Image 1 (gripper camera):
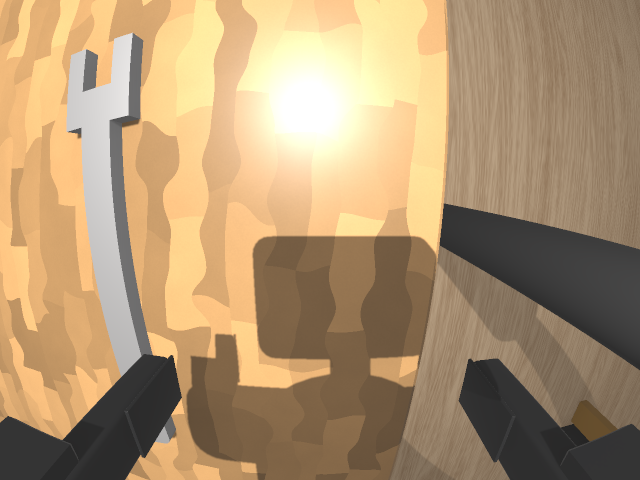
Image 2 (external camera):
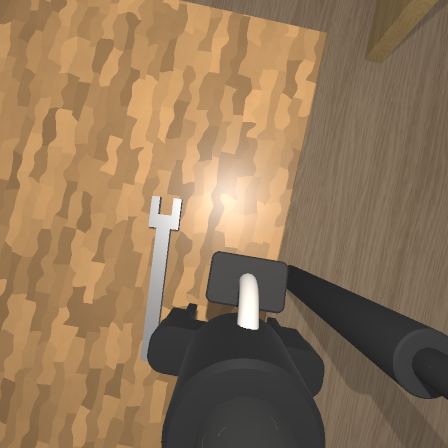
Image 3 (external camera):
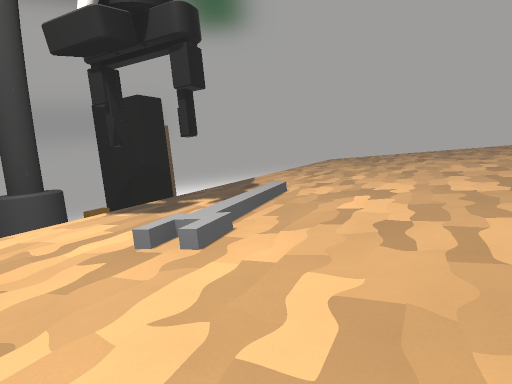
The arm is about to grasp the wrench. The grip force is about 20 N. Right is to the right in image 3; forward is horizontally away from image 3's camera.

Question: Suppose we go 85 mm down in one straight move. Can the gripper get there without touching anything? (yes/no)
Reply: no
